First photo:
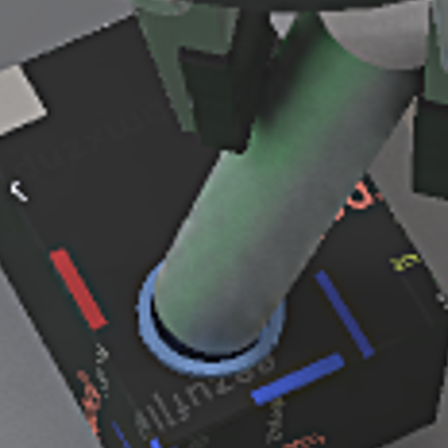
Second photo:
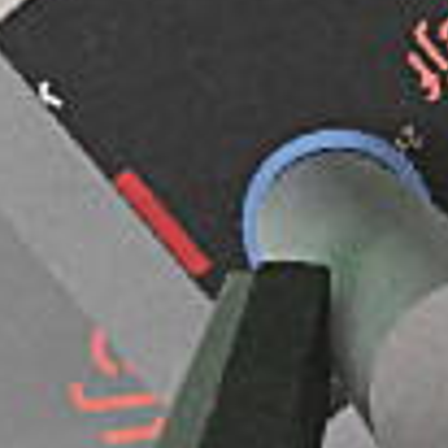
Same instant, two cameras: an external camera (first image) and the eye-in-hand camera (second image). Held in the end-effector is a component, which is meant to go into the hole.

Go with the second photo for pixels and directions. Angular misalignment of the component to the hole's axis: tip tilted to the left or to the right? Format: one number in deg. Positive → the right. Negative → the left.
-16
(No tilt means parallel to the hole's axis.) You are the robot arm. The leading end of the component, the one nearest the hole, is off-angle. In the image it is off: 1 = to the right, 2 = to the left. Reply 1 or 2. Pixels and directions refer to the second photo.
2
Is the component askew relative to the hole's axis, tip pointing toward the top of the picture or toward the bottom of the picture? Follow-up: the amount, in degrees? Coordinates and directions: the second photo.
down, 1 deg
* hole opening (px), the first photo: (210, 309)
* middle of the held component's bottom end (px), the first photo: (211, 299)
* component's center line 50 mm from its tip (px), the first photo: (324, 109)
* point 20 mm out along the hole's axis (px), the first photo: (212, 232)
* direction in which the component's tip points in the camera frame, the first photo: [-0.26, 0.30, 0.92]
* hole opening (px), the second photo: (337, 225)
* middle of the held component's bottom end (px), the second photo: (334, 228)
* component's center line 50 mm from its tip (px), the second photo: (424, 327)
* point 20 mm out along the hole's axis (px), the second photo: (312, 263)
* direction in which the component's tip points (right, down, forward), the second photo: [-0.24, -0.02, 0.97]
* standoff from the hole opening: 2.4 mm
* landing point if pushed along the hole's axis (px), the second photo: (337, 224)
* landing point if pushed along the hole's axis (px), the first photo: (211, 308)
